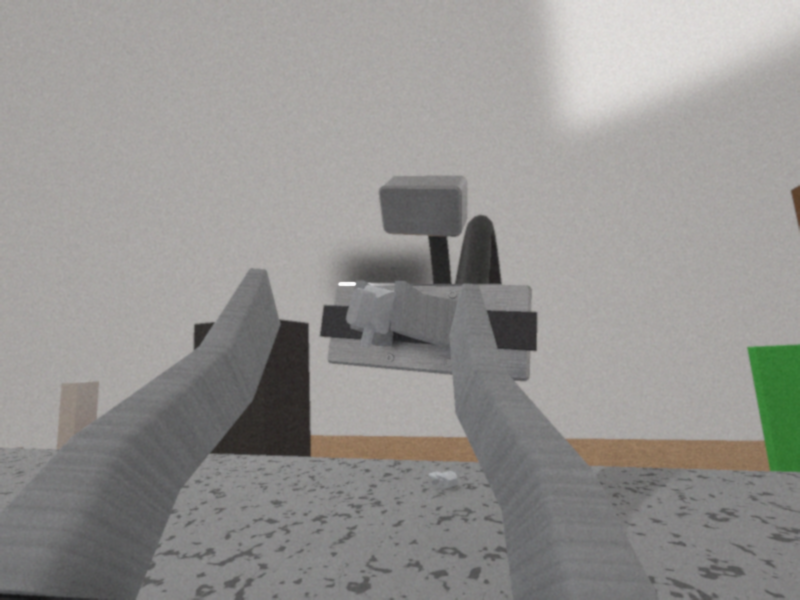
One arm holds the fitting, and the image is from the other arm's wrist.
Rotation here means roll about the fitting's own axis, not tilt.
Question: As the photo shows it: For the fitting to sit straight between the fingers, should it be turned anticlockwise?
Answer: Yes
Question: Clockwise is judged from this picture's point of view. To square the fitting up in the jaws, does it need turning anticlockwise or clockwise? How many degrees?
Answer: Anticlockwise, 13°
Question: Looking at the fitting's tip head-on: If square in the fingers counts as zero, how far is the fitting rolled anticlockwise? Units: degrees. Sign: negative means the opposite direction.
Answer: -13
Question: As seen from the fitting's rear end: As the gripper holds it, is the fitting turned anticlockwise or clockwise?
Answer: Anticlockwise
